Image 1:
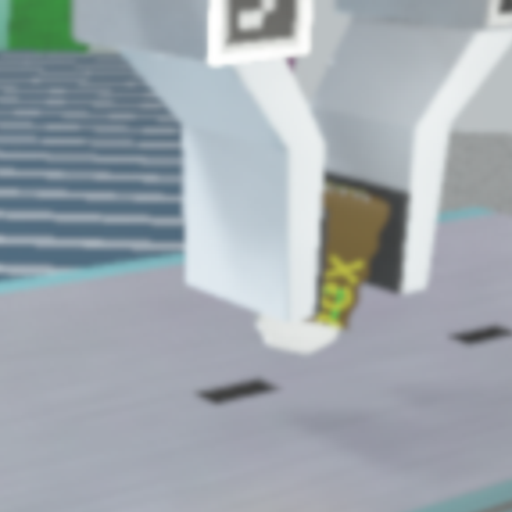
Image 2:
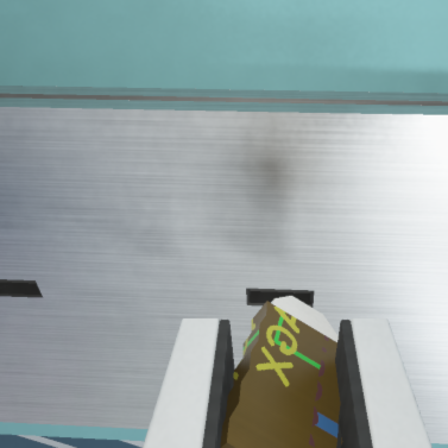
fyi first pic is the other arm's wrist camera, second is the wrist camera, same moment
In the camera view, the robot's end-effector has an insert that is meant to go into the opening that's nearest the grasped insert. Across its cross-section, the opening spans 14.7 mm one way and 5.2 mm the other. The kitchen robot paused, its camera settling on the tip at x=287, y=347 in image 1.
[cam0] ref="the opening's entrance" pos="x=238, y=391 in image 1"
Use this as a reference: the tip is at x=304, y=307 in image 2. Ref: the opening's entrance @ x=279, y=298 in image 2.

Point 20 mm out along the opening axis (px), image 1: x=248, y=282
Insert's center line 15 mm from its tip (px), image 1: x=315, y=260
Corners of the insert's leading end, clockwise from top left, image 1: x=266, y=341, x=305, y=349, x=308, y=353, x=269, y=345
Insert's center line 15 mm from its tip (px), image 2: x=288, y=387
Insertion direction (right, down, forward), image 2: [0.04, -0.51, 0.86]
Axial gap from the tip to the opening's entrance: 14.0 mm
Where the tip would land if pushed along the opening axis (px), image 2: x=303, y=250
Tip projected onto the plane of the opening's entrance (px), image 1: x=278, y=427
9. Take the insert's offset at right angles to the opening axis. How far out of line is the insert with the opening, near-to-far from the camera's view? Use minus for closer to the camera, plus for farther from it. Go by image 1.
-14.6 mm
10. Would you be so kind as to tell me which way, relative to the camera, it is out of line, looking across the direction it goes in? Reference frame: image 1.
Toward the camera
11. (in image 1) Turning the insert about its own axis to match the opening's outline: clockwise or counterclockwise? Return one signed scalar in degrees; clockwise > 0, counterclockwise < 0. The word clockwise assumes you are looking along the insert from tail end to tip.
-28
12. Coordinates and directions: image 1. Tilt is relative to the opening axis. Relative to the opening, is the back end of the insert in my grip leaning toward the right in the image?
Yes
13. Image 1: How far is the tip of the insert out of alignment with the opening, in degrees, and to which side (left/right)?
11 degrees, left
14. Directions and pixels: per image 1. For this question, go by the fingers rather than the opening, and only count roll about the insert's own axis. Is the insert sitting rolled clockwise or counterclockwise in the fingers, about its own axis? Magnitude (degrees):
29 degrees clockwise
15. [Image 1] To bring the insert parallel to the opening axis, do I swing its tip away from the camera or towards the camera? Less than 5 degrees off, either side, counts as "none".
none
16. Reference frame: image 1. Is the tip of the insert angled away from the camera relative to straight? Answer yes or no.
no
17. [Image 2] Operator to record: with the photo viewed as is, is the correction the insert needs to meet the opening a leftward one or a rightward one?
Leftward
